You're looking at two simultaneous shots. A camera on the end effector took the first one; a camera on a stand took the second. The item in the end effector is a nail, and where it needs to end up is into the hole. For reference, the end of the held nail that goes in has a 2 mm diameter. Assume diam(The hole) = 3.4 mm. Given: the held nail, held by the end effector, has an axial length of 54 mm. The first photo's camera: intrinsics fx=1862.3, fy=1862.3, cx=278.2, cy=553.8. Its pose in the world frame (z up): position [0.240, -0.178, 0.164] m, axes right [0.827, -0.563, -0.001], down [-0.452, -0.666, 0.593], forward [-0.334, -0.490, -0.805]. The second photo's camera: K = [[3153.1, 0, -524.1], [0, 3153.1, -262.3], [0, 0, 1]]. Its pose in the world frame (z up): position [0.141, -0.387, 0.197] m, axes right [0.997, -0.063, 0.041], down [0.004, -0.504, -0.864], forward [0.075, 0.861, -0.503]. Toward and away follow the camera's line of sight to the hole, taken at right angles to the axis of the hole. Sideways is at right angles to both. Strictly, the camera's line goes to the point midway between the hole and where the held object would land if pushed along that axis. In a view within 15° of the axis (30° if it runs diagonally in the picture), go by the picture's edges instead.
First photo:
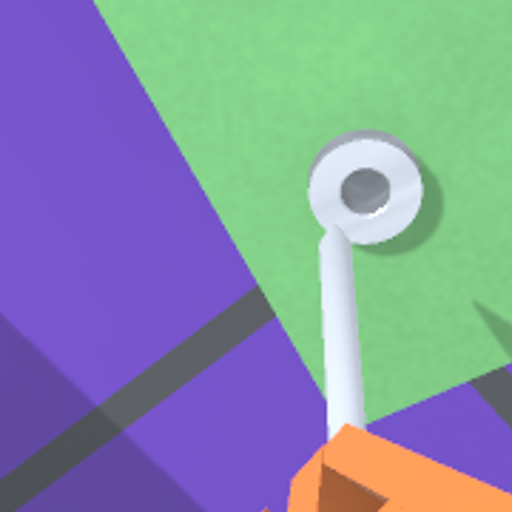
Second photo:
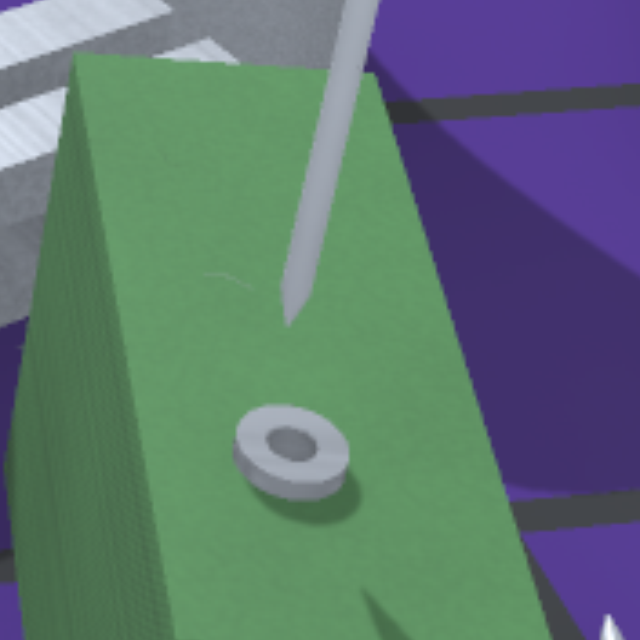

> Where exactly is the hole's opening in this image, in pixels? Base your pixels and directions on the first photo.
(365, 192)
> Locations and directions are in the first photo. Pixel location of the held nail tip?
(333, 225)
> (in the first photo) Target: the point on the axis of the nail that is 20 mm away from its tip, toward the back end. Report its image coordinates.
(344, 386)
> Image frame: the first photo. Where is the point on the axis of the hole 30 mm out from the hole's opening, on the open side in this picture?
(385, 430)
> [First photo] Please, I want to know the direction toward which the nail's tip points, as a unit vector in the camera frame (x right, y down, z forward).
[0.00, -0.59, 0.81]
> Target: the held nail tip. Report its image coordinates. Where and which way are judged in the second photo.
(287, 324)
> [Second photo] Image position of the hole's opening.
(292, 443)
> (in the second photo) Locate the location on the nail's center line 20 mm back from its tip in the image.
(341, 89)
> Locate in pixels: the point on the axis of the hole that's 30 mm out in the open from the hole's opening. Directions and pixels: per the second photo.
(372, 94)
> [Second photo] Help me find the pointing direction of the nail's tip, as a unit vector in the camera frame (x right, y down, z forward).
[-0.05, 0.86, 0.50]
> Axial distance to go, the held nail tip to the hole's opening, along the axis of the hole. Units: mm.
8.3 mm
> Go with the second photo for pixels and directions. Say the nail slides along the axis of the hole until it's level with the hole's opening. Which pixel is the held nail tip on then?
(267, 415)
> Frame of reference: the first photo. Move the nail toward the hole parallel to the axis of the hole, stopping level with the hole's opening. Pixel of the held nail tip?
(331, 169)
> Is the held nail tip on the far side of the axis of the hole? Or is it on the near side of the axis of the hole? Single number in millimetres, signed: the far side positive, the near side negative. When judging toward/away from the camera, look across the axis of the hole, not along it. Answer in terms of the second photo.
2.1
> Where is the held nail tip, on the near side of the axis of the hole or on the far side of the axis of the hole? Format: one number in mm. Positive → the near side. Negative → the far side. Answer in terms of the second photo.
-2.1
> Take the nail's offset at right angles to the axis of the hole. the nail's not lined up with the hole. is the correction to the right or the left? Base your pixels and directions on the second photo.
to the right
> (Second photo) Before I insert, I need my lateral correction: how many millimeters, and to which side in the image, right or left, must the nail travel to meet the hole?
2.1 mm, right
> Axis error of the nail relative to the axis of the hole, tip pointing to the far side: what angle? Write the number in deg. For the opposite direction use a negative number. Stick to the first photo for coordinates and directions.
0
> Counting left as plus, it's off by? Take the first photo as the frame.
2.2 mm
